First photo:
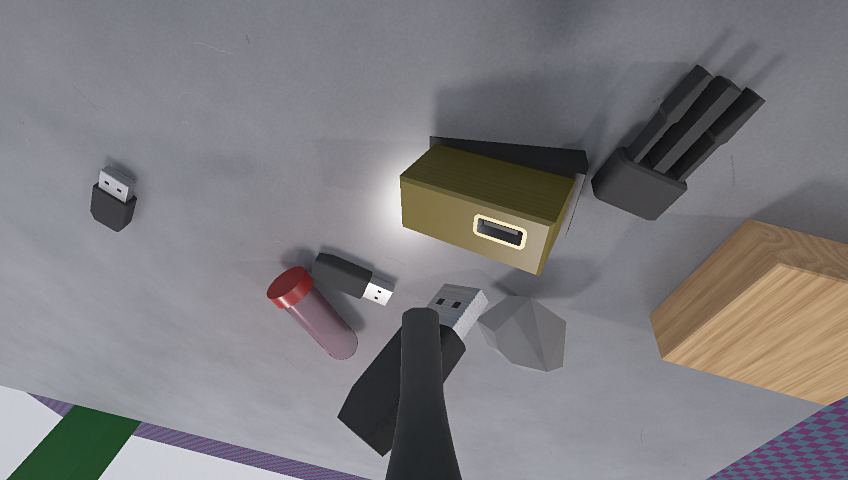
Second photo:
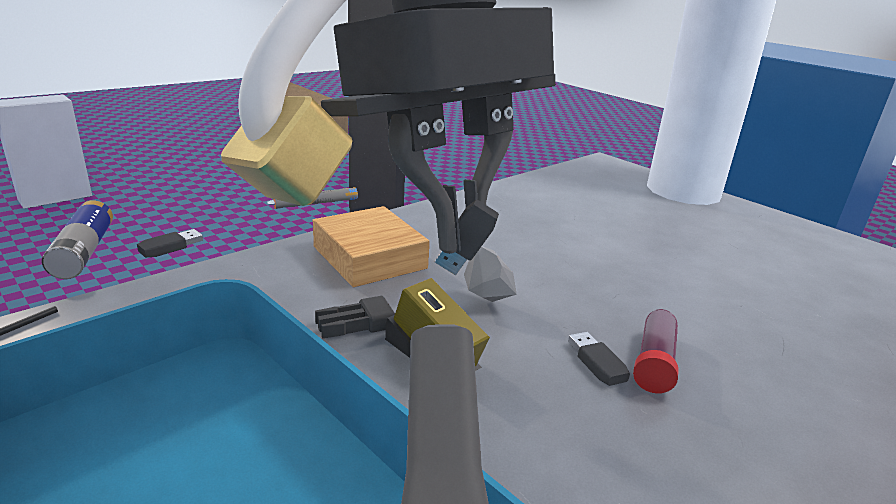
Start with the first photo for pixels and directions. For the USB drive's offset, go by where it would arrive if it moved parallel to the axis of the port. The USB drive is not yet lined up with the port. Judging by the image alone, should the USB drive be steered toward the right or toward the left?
Toward the left
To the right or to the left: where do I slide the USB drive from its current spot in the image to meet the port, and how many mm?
To the left, 1.0 mm
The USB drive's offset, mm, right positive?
1.0 mm
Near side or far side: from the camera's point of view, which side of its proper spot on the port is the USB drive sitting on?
Far side
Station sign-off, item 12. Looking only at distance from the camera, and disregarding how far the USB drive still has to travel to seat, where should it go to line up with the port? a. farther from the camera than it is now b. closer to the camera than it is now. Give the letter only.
b
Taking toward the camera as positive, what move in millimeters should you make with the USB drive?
2.0 mm
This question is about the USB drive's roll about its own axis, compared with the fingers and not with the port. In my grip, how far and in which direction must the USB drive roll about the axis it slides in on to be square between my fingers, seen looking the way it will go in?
31° clockwise
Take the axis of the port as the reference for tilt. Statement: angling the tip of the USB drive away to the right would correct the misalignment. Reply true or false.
false
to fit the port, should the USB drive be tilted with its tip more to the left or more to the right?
left
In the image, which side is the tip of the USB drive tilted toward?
Right
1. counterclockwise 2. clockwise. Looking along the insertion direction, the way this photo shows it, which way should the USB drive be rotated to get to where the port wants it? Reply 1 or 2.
2
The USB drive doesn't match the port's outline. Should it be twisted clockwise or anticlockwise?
clockwise
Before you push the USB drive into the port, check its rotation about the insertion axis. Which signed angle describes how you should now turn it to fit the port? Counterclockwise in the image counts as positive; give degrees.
-31°
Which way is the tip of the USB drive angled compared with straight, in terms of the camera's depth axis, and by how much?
Toward the camera, 12°
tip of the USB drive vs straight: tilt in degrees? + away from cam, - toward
-12°
